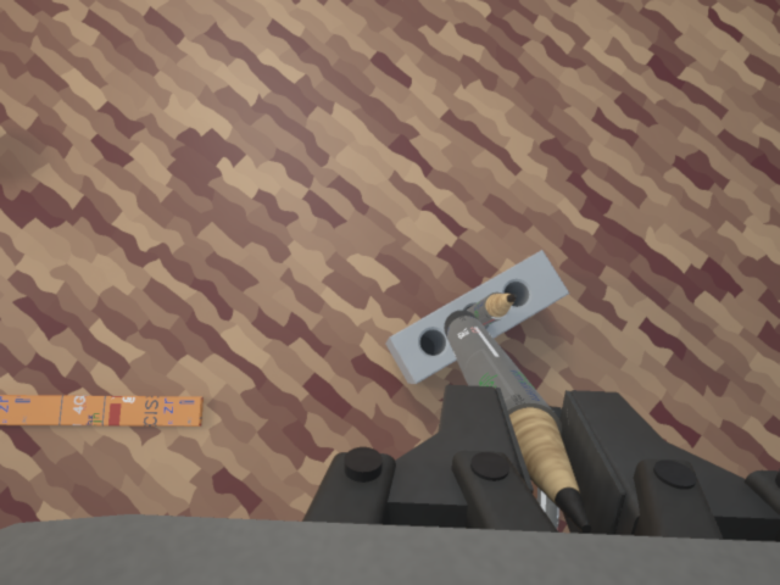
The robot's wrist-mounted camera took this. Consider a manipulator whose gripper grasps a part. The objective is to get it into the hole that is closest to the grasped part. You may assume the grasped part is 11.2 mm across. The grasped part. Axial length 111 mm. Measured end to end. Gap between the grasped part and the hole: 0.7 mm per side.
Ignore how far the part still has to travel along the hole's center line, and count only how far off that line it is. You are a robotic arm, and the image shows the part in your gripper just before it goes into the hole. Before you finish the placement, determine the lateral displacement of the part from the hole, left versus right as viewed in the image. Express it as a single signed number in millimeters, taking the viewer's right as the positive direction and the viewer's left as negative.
-2 mm
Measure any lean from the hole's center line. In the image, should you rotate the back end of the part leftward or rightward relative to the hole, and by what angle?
Rightward, 3°
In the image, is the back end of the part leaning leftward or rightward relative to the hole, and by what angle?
Leftward, 3°
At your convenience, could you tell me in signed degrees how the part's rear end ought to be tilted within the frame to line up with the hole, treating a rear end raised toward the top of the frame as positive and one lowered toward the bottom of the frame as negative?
+18°
